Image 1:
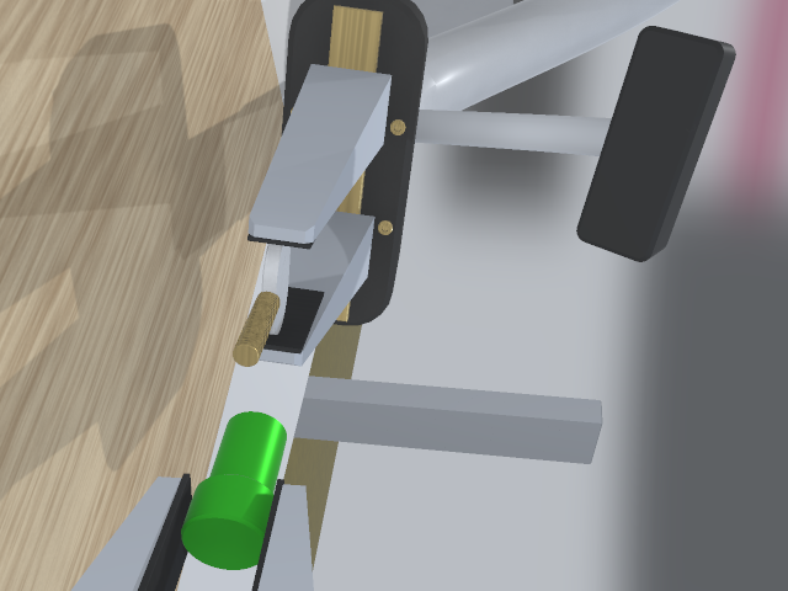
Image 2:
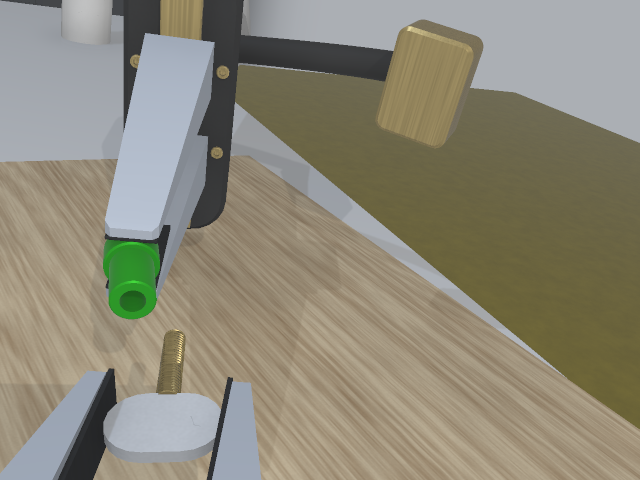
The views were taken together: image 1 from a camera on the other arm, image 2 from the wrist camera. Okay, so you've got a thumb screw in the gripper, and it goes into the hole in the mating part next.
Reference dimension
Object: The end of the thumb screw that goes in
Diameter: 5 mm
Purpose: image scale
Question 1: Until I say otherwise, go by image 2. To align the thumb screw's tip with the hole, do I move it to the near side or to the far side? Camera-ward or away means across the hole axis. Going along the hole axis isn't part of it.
near side
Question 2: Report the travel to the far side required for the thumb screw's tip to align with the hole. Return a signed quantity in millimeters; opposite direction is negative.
-4.4
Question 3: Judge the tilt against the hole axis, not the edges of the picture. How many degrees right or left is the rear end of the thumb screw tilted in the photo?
8° left.
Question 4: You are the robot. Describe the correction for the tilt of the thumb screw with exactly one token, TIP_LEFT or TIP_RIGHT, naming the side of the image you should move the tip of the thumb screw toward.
TIP_LEFT
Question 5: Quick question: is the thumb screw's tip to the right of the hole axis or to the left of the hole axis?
right
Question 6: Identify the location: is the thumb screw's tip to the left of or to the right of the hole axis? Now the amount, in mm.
8.8 mm right
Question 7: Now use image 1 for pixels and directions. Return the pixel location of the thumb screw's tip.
(245, 356)
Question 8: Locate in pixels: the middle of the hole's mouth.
(257, 431)
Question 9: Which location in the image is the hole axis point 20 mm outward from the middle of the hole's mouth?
(278, 358)
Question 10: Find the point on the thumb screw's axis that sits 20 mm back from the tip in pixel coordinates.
(268, 302)
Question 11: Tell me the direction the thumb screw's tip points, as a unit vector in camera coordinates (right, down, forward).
[-0.06, 0.49, -0.87]
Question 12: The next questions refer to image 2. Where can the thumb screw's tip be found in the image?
(175, 337)
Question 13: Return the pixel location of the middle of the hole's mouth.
(132, 301)
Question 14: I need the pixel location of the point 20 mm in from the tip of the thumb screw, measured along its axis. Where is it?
(167, 398)
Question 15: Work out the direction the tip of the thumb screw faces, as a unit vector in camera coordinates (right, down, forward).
[-0.12, -0.49, 0.86]
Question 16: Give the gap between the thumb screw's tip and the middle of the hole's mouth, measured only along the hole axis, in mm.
9.6
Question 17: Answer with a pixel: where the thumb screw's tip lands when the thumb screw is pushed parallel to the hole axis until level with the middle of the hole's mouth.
(172, 313)
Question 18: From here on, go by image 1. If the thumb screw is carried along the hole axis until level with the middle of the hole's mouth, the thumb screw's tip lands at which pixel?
(233, 392)
